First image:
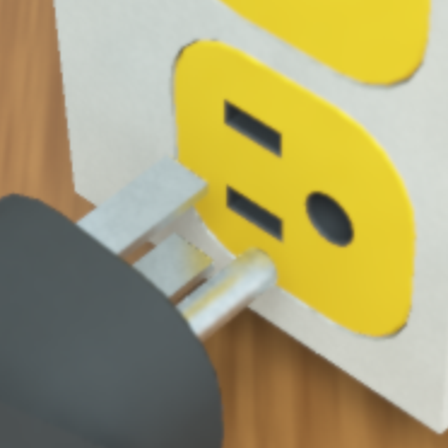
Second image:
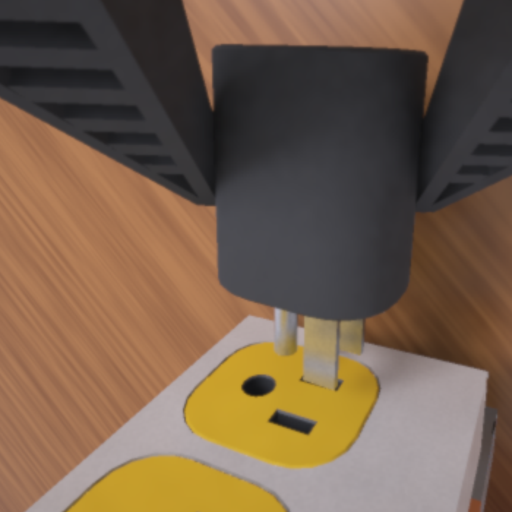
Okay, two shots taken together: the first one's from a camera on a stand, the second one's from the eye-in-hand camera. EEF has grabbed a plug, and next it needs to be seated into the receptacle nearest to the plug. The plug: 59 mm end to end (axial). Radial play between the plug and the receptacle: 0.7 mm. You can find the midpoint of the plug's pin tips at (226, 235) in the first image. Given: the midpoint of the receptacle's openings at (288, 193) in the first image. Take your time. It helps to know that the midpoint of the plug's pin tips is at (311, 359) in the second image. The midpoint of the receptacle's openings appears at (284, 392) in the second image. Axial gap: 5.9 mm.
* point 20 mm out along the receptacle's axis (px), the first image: (160, 294)
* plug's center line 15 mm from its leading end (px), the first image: (127, 313)
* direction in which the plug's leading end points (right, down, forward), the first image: [0.69, -0.57, 0.44]
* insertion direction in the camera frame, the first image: [0.67, -0.55, 0.50]
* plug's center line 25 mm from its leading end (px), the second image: (314, 240)
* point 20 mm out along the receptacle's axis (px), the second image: (279, 302)
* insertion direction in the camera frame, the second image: [0.02, 0.95, 0.31]
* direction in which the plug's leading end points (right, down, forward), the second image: [-0.03, 0.96, 0.27]
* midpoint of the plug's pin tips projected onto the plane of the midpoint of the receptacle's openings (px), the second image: (312, 384)
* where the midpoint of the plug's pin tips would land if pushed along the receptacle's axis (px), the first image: (262, 206)
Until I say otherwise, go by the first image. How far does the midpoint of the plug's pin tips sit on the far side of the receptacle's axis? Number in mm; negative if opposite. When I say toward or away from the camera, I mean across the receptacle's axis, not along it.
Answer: 6
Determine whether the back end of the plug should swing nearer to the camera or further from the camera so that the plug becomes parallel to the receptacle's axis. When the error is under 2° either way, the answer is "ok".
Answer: nearer
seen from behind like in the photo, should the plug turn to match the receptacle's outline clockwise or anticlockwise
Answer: anticlockwise
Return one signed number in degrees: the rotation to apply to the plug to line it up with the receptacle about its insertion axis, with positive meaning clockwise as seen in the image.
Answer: -2
